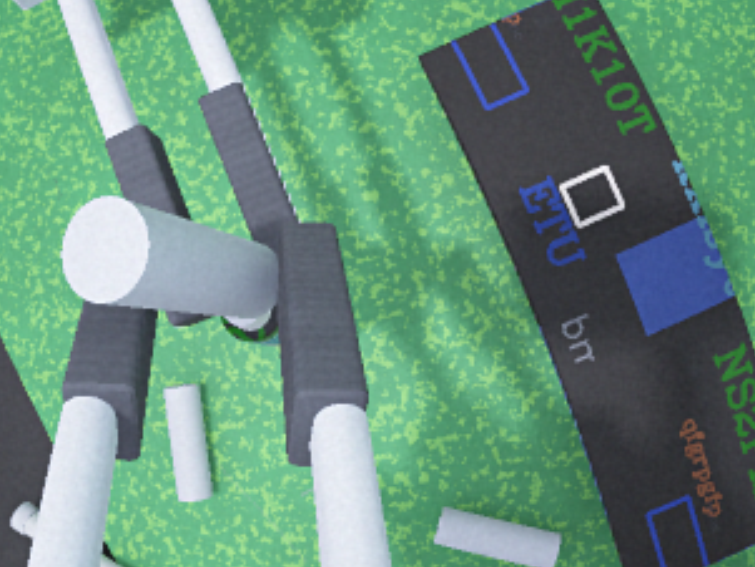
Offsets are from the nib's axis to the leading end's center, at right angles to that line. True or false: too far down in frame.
False

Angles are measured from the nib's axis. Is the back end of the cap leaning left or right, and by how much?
Left, 15°

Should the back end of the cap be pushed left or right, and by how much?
Right, 15°

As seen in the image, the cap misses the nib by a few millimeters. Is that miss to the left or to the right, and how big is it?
To the right, 2.5 mm

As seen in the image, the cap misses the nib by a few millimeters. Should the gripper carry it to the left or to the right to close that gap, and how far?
To the left, 2.5 mm
